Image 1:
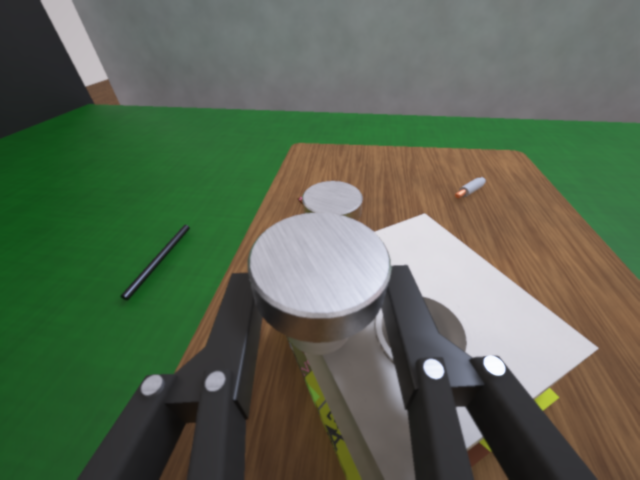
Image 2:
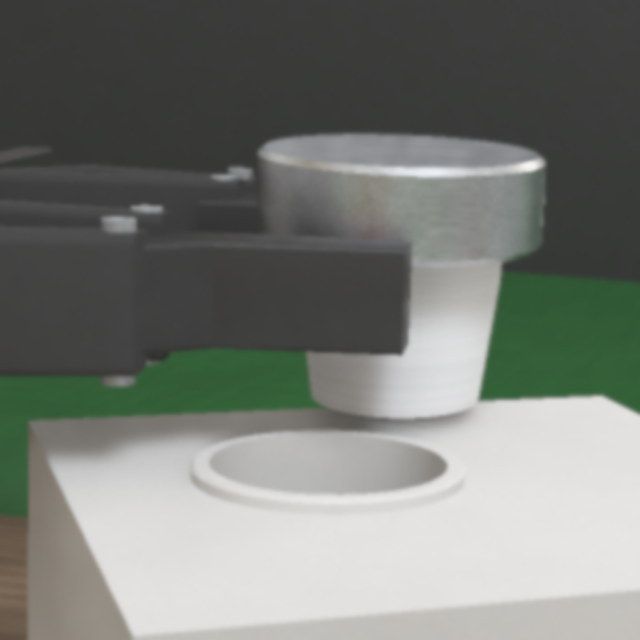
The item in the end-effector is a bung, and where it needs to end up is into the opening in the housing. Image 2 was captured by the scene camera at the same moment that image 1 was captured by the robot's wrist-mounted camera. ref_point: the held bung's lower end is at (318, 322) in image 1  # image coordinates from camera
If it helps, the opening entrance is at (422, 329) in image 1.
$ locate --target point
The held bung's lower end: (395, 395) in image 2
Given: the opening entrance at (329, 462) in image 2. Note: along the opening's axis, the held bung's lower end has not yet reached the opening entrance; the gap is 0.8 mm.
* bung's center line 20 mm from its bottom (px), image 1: (319, 292)
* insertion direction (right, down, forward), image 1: [0.02, 0.76, 0.65]
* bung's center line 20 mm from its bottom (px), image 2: (398, 272)
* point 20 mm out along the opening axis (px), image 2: (333, 317)
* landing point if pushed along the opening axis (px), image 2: (395, 399)
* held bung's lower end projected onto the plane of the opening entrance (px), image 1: (318, 323)

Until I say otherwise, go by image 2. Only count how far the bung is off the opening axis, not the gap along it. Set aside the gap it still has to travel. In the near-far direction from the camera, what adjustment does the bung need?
Move it nearer the camera.

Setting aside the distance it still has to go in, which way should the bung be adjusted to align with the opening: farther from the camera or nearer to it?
Nearer

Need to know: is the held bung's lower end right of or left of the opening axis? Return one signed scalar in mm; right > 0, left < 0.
9

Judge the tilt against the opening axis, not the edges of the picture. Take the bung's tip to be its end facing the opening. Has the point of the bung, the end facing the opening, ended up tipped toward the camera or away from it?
Away from it

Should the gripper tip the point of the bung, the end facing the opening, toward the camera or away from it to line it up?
Toward the camera

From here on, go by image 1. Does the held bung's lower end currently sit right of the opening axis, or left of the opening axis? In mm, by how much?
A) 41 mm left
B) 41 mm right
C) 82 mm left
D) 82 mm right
A
